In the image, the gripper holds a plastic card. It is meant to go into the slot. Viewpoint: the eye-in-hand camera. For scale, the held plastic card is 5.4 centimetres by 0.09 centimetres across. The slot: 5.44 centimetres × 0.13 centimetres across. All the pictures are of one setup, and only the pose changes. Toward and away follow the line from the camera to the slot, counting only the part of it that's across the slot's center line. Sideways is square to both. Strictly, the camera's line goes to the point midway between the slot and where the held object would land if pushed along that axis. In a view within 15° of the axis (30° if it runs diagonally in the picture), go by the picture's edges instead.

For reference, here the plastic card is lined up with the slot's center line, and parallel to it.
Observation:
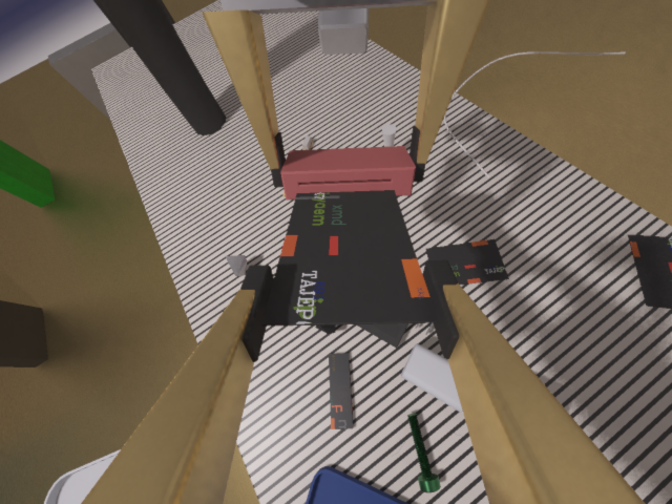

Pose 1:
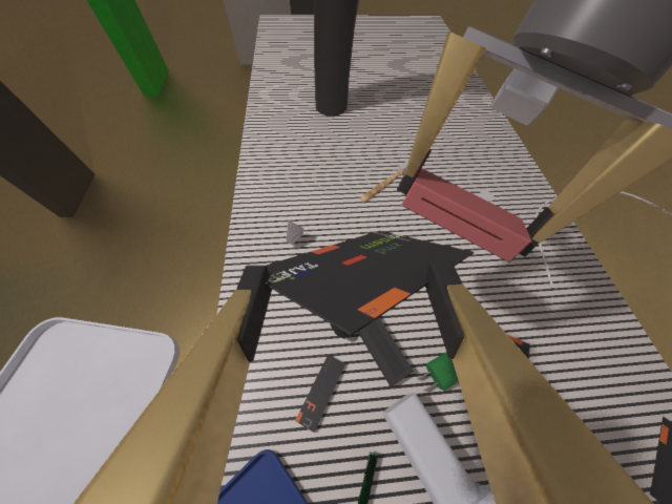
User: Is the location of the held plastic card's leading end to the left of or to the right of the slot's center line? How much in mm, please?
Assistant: Left, 20 mm

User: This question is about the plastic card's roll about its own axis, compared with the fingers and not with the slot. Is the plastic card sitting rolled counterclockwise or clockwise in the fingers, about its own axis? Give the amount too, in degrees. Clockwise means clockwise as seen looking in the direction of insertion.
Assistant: Clockwise, 3°
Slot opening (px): (461, 219)
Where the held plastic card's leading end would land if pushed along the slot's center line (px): (428, 213)
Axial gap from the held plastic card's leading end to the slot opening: 38 mm

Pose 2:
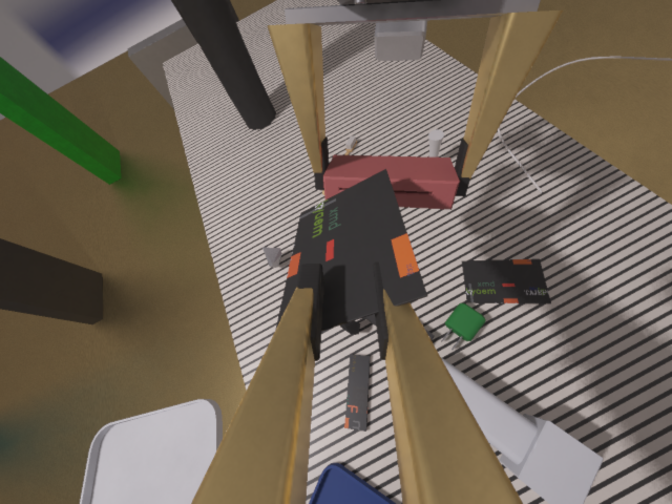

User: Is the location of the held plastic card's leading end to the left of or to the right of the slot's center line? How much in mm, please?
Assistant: Left, 24 mm

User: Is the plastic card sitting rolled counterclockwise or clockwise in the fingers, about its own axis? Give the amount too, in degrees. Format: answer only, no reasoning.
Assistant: Counterclockwise, 27°
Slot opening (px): (384, 191)
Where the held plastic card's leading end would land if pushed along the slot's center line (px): (344, 181)
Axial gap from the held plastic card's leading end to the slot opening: 14 mm

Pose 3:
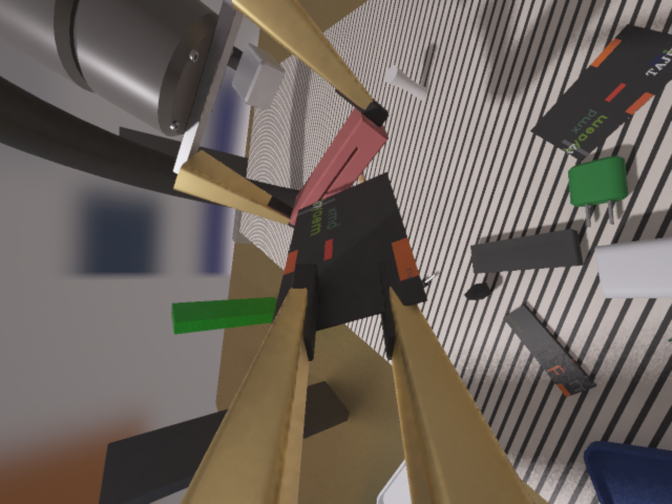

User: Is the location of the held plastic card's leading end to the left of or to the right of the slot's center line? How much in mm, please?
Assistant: Right, 6 mm

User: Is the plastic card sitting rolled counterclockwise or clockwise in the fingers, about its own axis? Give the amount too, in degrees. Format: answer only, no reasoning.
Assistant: Counterclockwise, 23°
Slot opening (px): (329, 186)
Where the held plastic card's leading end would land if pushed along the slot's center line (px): (340, 183)
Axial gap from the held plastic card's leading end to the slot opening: 11 mm

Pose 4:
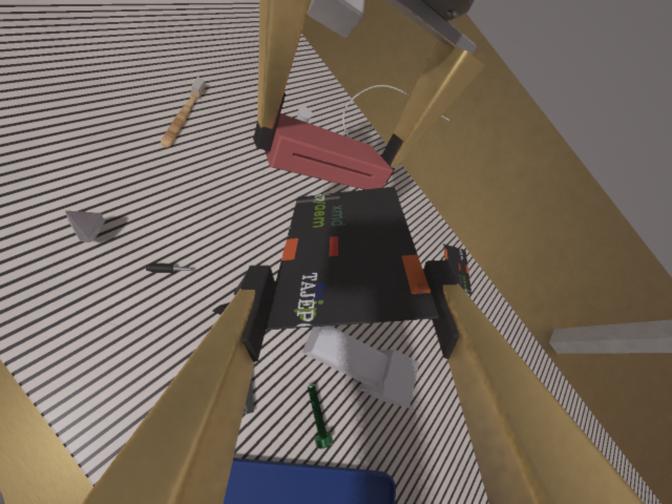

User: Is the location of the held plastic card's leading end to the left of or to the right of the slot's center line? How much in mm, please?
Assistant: Left, 4 mm

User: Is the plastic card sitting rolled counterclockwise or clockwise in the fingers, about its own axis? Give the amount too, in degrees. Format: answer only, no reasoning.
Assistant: Counterclockwise, 5°
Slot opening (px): (336, 166)
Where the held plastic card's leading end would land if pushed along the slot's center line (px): (333, 173)
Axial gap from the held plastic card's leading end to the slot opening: 20 mm

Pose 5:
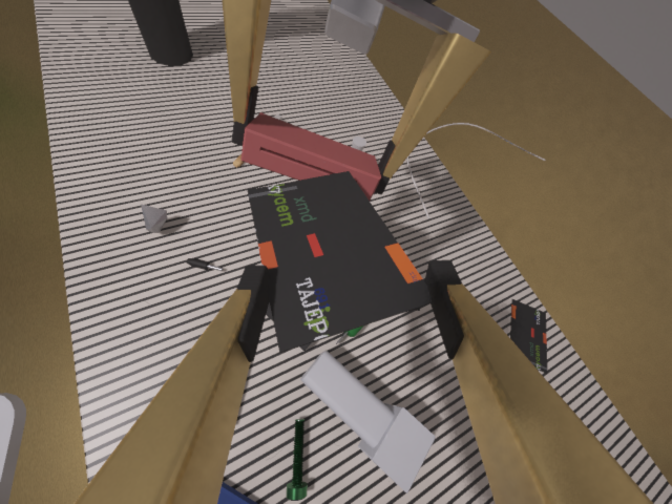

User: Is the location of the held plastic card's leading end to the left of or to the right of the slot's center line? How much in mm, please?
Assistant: Left, 3 mm

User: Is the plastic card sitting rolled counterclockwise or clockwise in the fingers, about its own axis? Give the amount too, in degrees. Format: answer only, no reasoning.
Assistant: Clockwise, 3°
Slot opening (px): (310, 166)
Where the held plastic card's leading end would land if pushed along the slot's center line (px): (302, 169)
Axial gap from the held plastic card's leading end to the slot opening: 14 mm

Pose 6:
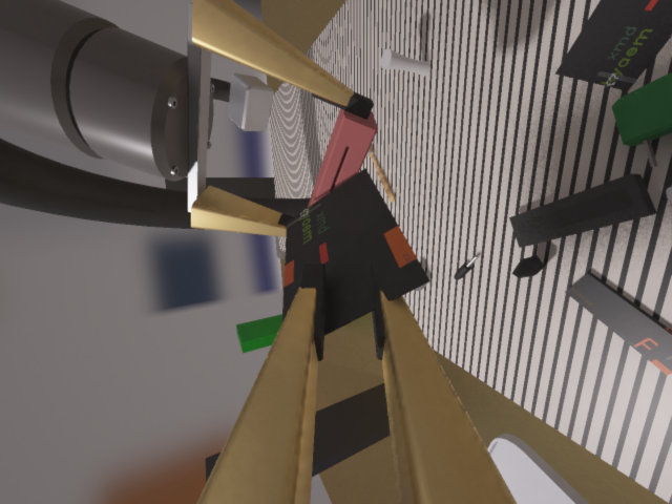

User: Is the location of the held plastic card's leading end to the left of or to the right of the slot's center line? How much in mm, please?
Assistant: Left, 3 mm

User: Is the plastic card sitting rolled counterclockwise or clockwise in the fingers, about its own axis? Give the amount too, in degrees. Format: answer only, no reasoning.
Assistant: Counterclockwise, 31°
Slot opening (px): (330, 192)
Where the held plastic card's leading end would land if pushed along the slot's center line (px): (325, 192)
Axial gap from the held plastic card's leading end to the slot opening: 5 mm

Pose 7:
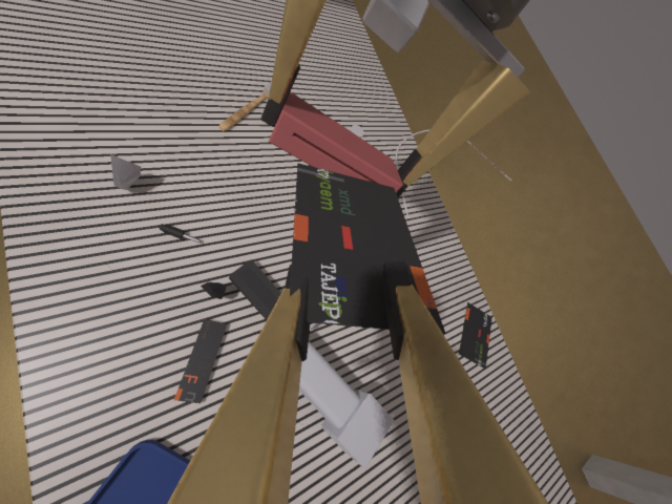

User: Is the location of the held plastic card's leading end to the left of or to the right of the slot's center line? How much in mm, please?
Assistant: Right, 4 mm

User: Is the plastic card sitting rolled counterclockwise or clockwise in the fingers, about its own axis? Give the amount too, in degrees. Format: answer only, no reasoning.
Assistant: Clockwise, 21°
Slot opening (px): (339, 161)
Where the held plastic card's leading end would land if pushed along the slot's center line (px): (347, 167)
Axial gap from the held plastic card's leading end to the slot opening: 11 mm
